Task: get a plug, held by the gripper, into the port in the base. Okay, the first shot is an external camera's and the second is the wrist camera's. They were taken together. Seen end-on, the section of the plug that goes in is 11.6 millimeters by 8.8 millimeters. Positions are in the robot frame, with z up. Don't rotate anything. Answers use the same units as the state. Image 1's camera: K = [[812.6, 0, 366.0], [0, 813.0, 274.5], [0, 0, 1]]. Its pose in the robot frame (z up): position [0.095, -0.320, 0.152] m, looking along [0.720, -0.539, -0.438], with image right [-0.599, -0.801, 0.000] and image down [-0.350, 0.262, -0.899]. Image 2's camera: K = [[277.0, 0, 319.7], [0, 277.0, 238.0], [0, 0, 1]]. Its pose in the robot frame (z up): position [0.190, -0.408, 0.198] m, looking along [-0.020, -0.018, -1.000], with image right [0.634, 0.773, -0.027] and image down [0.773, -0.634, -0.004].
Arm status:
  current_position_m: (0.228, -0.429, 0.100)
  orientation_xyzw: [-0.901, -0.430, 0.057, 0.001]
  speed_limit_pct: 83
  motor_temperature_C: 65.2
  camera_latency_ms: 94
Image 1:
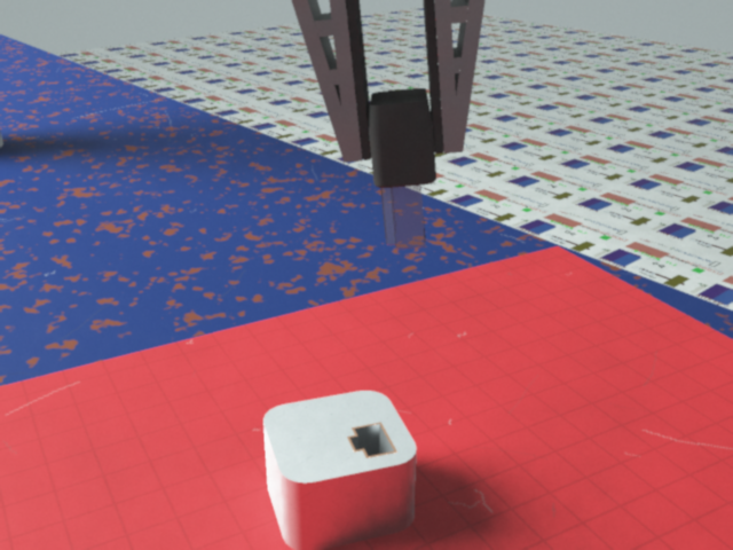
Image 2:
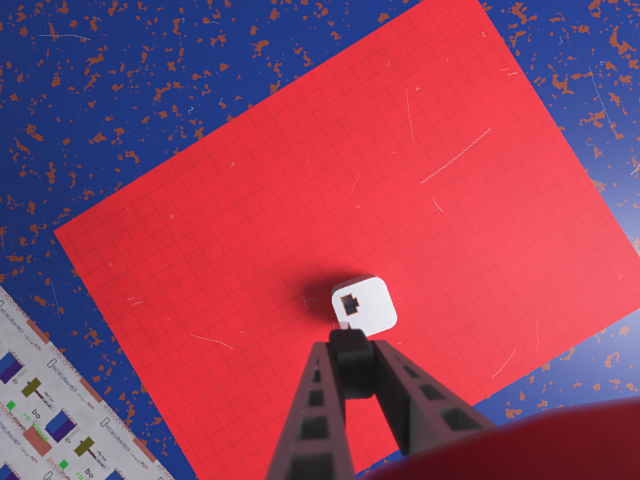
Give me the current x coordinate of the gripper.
0.228 m
